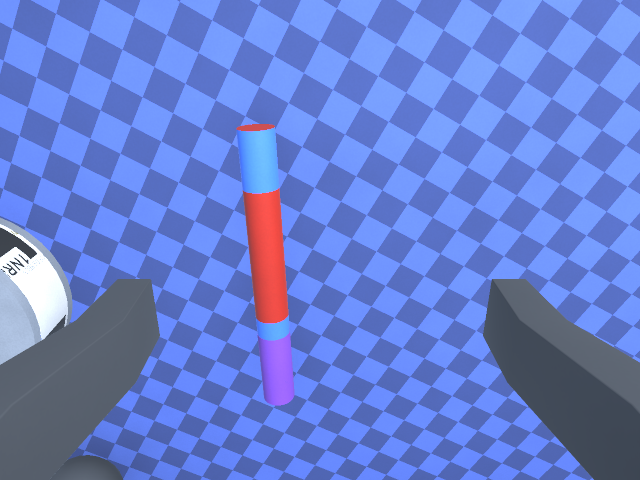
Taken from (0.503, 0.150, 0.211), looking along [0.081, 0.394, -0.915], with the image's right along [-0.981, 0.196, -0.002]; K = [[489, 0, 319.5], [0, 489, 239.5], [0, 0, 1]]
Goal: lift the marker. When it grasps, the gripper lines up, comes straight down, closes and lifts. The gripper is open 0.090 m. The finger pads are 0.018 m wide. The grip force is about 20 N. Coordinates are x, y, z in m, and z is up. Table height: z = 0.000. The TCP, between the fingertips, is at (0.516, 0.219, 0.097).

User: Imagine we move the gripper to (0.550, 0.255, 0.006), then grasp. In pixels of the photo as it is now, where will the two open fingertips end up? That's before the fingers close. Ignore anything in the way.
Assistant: (172, 281) and (361, 281)

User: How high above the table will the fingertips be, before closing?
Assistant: 0.006 m

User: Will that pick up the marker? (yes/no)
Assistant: yes

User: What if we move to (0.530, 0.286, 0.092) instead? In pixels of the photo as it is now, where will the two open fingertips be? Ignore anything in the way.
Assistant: (188, 474) and (453, 474)

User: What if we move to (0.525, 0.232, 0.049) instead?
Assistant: (184, 274) and (424, 273)

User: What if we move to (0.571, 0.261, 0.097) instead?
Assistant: (32, 449) and (318, 449)

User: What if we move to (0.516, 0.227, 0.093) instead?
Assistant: (169, 322) and (483, 322)

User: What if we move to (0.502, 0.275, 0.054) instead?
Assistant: (271, 362) and (498, 362)

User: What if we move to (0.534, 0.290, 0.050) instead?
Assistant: (206, 397) and (420, 397)
